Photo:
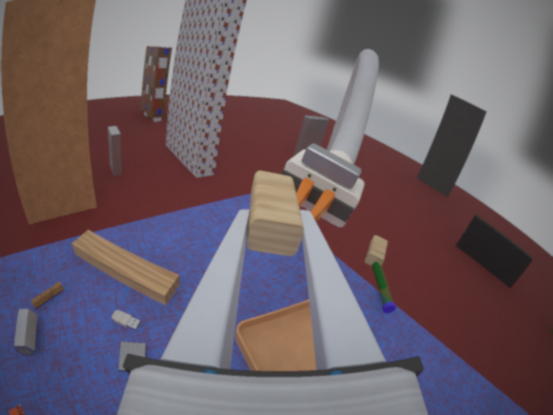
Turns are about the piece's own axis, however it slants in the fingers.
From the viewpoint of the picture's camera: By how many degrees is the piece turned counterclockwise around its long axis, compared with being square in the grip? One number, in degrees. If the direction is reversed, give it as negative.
-12.2
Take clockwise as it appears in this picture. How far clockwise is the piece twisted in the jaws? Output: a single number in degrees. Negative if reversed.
12.2
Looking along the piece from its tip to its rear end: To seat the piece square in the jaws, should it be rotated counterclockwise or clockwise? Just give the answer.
clockwise
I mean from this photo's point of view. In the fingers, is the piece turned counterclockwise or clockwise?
clockwise
